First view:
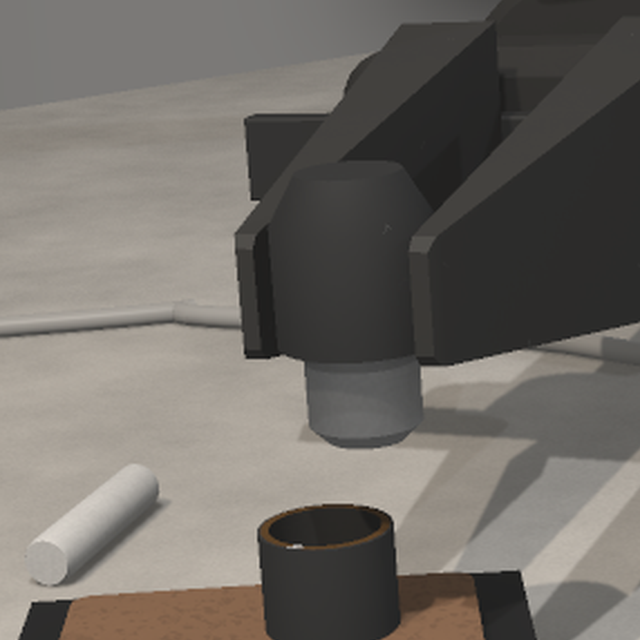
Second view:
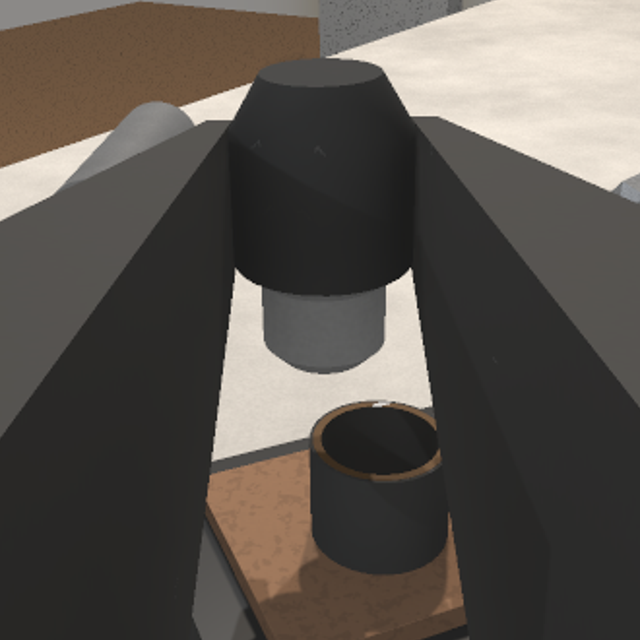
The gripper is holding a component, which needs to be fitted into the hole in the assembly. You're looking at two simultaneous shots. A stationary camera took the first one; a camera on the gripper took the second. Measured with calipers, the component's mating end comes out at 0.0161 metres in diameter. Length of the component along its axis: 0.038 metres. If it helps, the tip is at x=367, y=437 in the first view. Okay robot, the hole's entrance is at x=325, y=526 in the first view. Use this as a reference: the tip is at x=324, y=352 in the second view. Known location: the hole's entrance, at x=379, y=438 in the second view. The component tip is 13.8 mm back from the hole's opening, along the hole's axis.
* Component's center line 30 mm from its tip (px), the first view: x=352, y=228
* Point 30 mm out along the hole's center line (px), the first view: x=309, y=324
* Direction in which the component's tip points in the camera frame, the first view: [0.08, 0.97, 0.24]
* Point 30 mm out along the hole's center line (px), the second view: x=382, y=239
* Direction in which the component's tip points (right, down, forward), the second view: [0.03, 0.93, 0.36]
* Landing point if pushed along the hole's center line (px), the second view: x=325, y=439
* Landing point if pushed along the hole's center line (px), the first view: x=374, y=530
